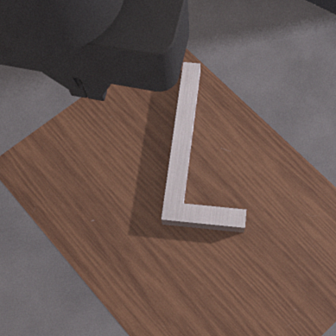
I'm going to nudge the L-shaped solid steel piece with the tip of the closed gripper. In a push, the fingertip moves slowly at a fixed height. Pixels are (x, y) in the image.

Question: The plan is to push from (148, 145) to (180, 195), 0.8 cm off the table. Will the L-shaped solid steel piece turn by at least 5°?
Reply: Yes.
